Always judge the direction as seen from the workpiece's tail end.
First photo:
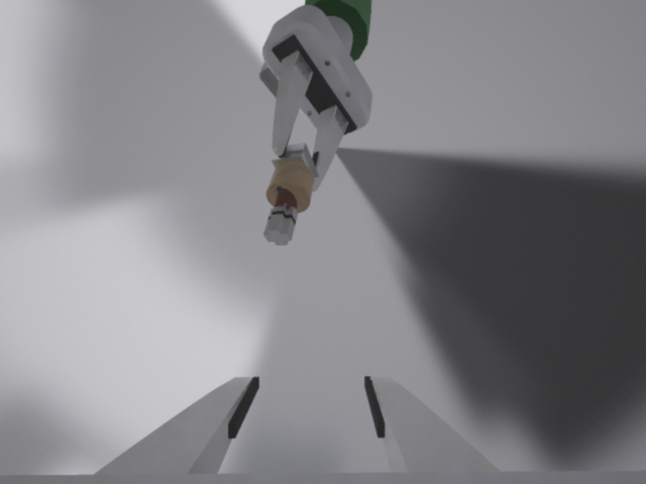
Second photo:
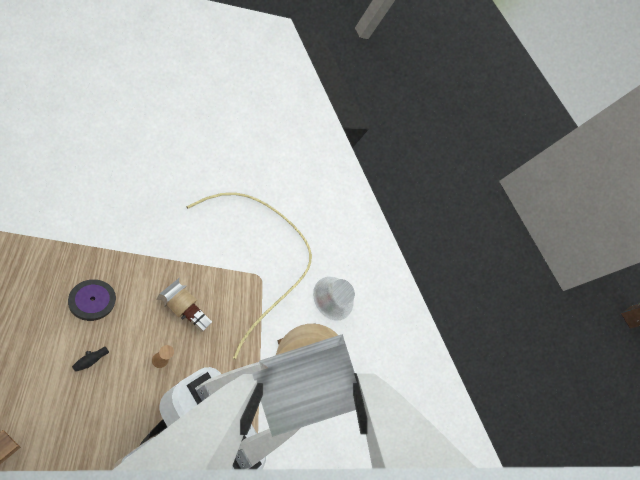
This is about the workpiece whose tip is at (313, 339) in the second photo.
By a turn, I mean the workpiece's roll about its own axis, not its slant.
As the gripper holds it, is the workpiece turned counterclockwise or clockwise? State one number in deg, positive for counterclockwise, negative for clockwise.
17.6

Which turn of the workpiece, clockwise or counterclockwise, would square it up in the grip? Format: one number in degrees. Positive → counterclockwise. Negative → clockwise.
-17.6
